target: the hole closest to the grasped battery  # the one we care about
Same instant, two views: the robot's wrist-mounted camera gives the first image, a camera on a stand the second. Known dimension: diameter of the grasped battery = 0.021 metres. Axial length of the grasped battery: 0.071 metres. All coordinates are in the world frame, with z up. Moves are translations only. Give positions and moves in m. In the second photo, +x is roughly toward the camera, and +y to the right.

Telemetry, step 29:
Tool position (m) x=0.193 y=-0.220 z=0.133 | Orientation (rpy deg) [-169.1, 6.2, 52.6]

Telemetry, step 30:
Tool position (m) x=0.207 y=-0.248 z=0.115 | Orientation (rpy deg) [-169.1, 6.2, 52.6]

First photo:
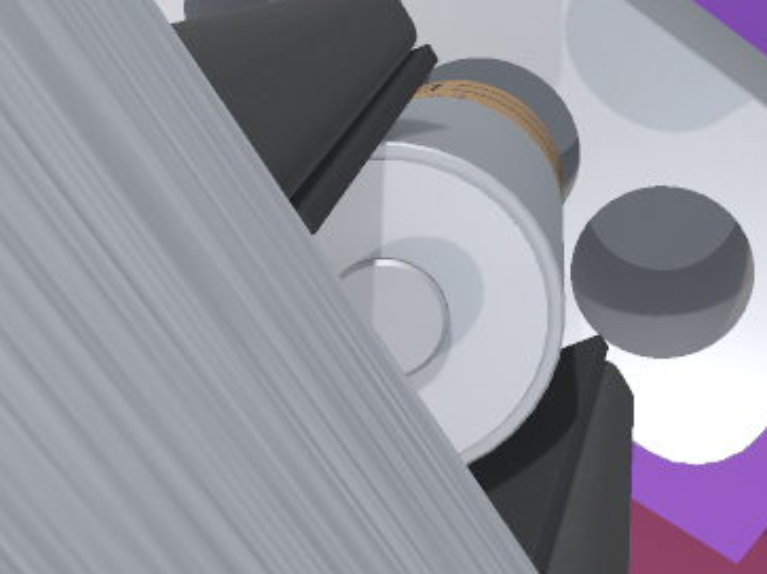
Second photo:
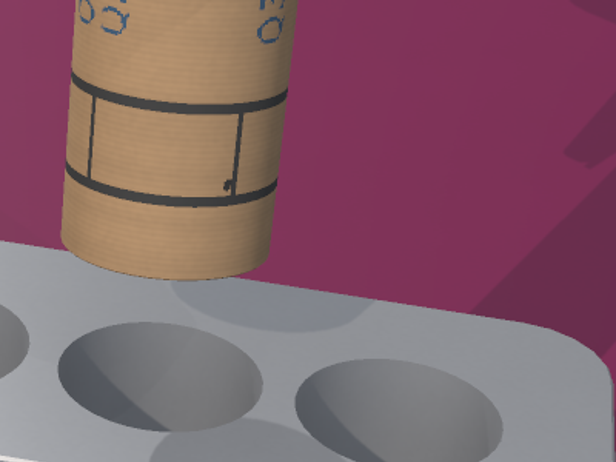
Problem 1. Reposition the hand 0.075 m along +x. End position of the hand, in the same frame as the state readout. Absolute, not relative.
x=0.282 y=-0.248 z=0.115
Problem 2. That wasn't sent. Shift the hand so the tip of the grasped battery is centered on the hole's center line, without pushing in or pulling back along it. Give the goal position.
x=0.207 y=-0.247 z=0.115
